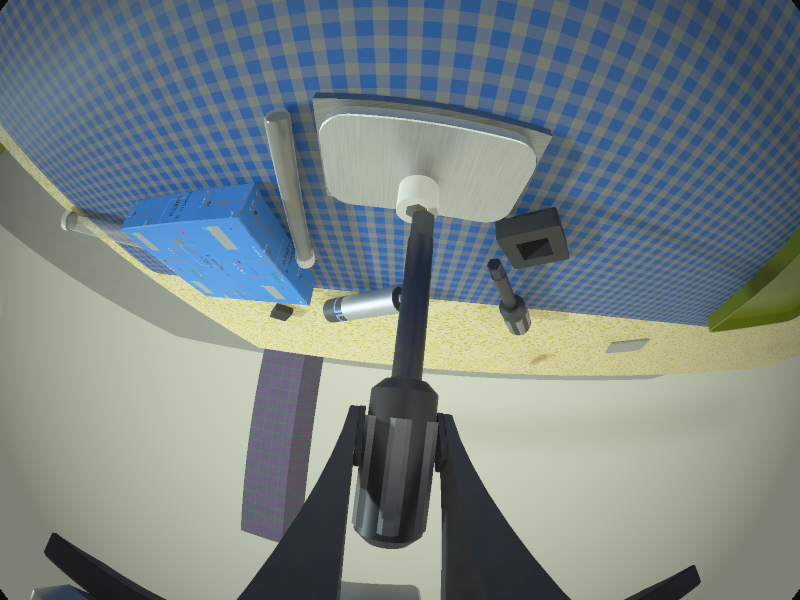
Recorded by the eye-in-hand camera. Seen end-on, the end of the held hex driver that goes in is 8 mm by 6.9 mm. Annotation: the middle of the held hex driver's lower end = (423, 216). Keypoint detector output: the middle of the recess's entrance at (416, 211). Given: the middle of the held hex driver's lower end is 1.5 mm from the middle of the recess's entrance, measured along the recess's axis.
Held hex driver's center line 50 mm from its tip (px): (407, 369)
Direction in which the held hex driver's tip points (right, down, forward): [0.11, -0.91, 0.40]
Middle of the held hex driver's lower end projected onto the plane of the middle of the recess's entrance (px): (423, 212)
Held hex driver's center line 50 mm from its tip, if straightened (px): (409, 369)
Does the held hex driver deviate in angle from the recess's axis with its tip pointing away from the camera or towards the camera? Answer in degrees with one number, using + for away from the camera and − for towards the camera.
1
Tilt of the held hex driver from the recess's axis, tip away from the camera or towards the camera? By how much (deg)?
Away, 1 degree
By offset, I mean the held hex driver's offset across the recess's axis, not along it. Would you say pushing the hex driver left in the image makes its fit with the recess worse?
No
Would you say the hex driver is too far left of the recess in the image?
No
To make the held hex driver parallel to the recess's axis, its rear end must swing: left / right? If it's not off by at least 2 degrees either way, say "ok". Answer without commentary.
ok
